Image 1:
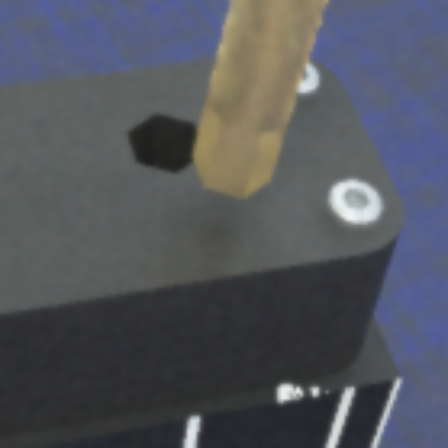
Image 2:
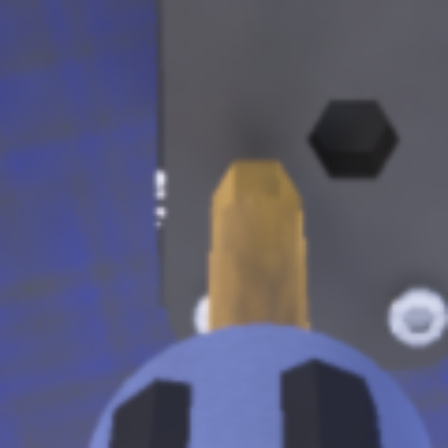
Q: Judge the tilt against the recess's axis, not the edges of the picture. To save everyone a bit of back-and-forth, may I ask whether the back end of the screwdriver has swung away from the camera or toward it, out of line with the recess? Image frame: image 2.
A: Away

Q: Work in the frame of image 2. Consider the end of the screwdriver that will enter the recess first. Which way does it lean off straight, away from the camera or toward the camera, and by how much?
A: Toward the camera, 5°

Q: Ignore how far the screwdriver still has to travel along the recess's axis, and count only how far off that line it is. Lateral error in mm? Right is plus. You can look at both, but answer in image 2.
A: -9.4 mm

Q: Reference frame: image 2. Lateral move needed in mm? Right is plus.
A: 9.4 mm

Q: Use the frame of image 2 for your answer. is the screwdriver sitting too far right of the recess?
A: no

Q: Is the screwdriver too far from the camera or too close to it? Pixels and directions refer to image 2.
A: Too far from the camera, by 3.1 mm.
